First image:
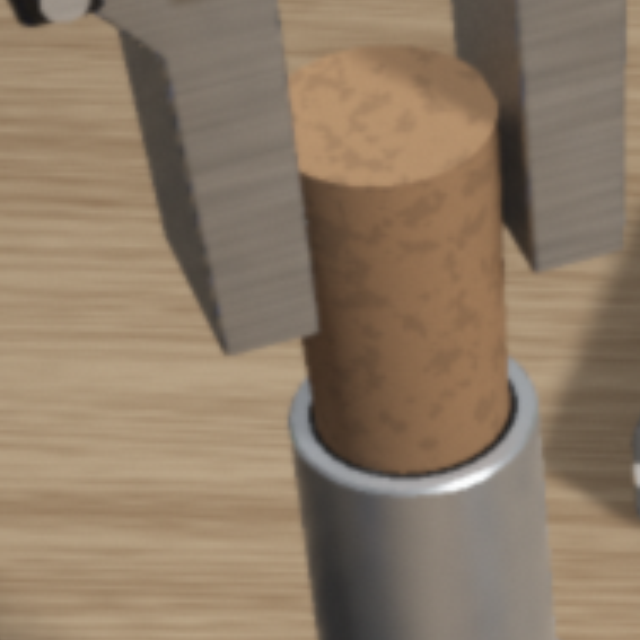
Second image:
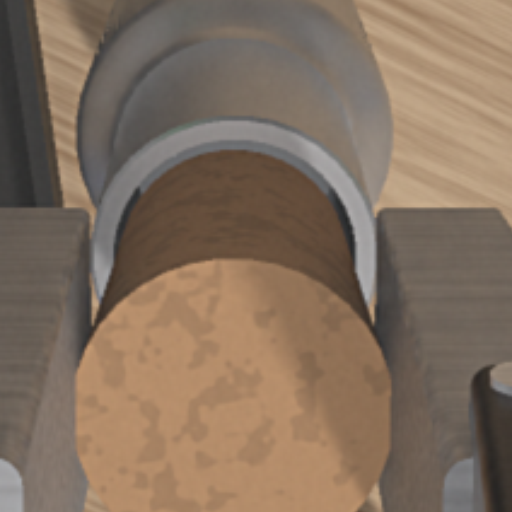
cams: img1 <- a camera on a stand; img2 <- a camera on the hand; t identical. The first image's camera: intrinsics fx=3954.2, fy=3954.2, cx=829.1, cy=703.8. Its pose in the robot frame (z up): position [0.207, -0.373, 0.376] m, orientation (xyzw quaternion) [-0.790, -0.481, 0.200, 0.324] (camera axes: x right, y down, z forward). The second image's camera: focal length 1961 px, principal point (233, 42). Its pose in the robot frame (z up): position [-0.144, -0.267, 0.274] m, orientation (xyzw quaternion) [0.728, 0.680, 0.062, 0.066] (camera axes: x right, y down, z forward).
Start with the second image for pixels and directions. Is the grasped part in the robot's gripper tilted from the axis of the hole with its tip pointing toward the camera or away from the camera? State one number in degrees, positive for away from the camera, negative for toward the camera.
0
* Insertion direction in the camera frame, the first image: [0.00, 0.70, 0.71]
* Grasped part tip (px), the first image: (412, 408)
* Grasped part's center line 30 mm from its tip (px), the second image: (233, 375)
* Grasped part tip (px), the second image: (233, 259)
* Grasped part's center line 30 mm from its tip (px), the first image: (387, 180)

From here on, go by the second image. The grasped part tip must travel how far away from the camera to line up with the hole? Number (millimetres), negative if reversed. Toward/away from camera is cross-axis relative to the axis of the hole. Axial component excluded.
-0.1
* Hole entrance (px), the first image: (413, 408)
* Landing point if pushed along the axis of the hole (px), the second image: (233, 258)
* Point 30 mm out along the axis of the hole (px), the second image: (235, 373)
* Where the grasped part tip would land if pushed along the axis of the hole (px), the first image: (412, 409)
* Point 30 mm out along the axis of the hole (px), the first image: (389, 180)
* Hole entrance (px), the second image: (234, 258)
